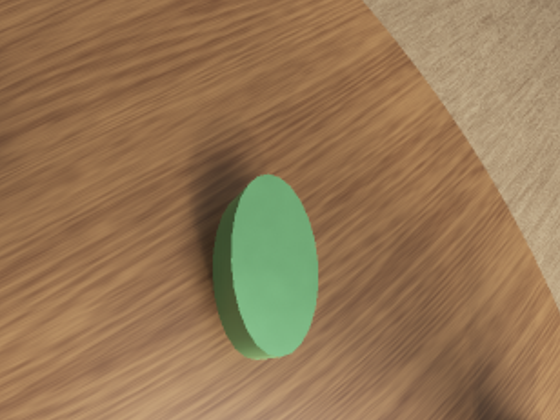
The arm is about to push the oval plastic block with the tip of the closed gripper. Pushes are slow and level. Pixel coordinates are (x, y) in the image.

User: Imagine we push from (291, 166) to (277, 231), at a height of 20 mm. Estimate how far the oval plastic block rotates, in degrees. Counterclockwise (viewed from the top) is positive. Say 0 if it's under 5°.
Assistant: 0
